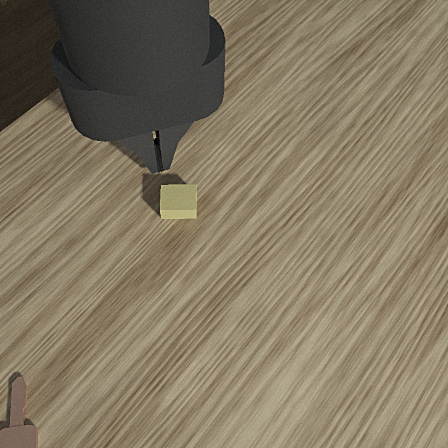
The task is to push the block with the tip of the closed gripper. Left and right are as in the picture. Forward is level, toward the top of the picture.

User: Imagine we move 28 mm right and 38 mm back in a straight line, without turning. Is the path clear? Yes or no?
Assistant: No
